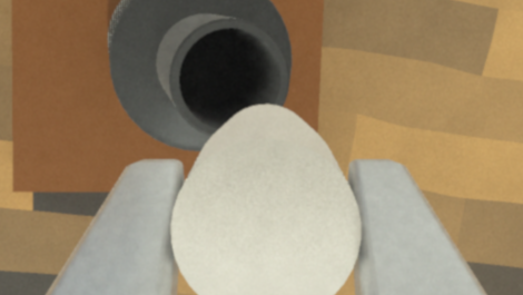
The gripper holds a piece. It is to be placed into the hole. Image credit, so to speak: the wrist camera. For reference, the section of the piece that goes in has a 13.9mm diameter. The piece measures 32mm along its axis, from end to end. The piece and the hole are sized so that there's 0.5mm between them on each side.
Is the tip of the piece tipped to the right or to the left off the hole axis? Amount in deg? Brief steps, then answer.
Tip at (265, 153)
30 mm back along its center line: (265, 226)
If it were straight, that would be at (331, 217)
The difference has a component of 64.6 px to the left
At about 12.39 px/mm, that's 64.6 / 12.39 = 5.2 mm
Its rear end leans asin(5.2 / 30) = 10° that way, so its tip points to the right
Answer: 10 deg right
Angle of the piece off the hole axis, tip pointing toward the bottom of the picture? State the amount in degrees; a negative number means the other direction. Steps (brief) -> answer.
Tip at (265, 153)
30 mm back along its center line: (265, 226)
If it were straight, that would be at (331, 217)
The difference has a component of 8.1 px toward the bottom of the picture
At about 12.31 px/mm, that's 8.1 / 12.31 = 0.7 mm
Its rear end leans asin(0.7 / 30) = 1° that way, so its tip points toward the top of the picture
Answer: -1
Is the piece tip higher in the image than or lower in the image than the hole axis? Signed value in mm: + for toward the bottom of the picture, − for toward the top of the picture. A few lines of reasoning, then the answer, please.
Tip at (265, 153), hole at (230, 79)
Gap along the axis ≈ 31.0 mm
Pushed straight in, it lands at (228, 117)
Its miss has a component of 37.3 px toward the bottom of the picture
Scale that way ≈ 6.9 px/mm
Offset = 37.3 / 6.9 = 5.4 mm
Answer: 5.4
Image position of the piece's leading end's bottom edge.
(265, 201)
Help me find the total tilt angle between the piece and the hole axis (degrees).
10
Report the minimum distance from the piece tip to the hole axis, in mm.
5.4
